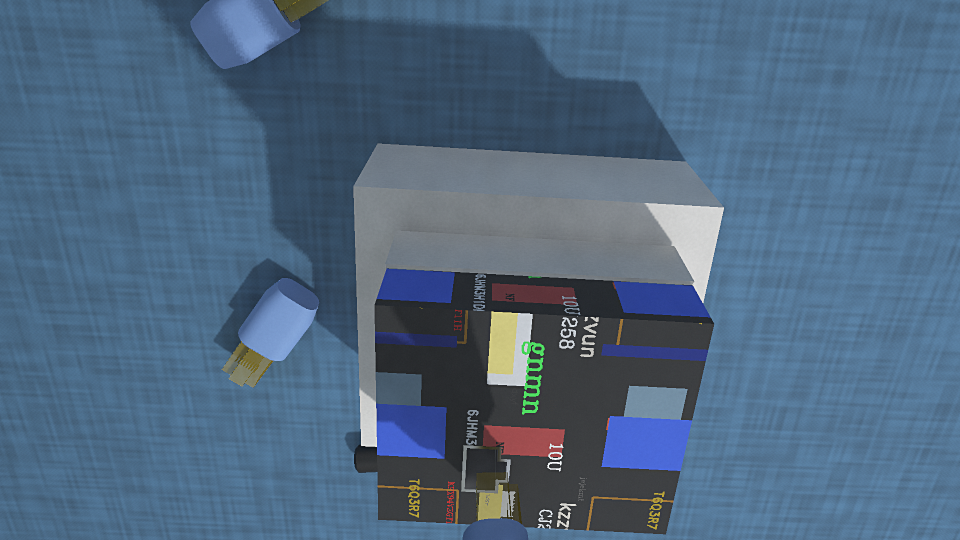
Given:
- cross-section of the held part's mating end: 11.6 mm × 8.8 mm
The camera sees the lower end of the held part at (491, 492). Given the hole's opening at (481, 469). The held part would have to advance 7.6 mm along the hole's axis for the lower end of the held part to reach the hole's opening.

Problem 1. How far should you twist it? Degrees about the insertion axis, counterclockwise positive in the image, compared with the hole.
-3
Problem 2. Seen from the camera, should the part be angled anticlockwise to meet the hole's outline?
No
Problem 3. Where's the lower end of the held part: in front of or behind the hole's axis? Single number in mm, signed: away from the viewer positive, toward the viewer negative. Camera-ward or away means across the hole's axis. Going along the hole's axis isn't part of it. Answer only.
-1
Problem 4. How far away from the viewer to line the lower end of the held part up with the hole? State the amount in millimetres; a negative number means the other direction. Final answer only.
1
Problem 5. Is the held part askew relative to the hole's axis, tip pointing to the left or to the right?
left
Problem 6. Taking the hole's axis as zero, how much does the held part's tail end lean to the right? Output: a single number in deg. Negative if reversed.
3
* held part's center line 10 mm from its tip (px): (493, 528)
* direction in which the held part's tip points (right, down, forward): [-0.04, -0.44, 0.90]
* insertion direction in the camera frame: [0.01, -0.44, 0.90]
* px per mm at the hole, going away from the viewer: 3.5
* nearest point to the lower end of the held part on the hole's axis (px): (480, 494)
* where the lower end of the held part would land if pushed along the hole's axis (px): (492, 468)
